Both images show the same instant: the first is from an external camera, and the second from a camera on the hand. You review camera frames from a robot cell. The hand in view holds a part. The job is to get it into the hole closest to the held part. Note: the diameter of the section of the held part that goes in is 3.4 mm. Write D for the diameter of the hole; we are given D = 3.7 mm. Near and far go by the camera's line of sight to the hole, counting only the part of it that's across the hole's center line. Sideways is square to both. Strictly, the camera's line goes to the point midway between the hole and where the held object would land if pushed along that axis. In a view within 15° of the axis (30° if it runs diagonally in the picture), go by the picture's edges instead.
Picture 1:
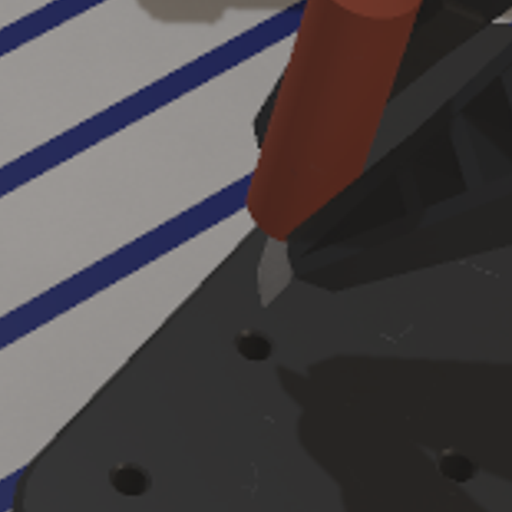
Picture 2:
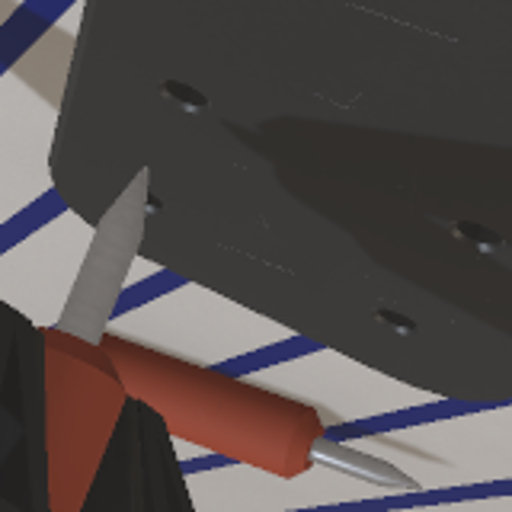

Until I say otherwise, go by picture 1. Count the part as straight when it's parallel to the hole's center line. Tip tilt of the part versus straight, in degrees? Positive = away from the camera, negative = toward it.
+3°
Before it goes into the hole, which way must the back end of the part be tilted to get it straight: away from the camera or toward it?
The back end must be tilted 3° away from the camera.
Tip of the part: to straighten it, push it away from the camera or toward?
Toward
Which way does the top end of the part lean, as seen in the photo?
Right
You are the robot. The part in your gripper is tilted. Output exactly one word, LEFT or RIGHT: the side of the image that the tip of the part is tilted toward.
LEFT
